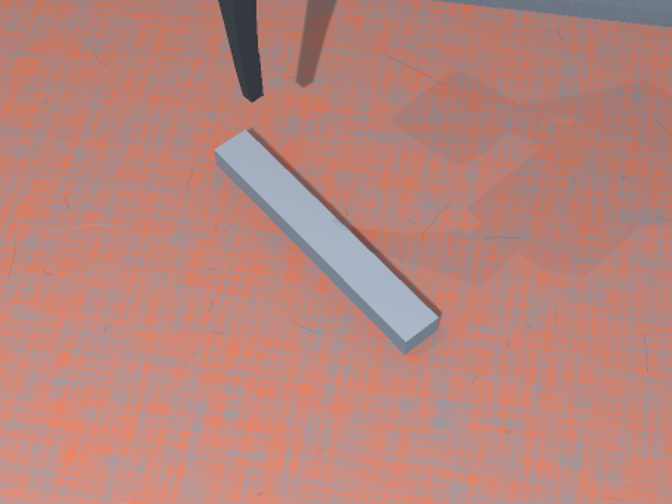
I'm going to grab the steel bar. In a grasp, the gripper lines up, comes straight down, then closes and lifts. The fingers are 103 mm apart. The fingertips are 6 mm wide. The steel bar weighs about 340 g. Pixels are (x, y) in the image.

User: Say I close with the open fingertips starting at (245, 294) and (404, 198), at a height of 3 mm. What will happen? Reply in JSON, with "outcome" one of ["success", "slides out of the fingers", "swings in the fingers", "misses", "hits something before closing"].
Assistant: {"outcome": "success"}
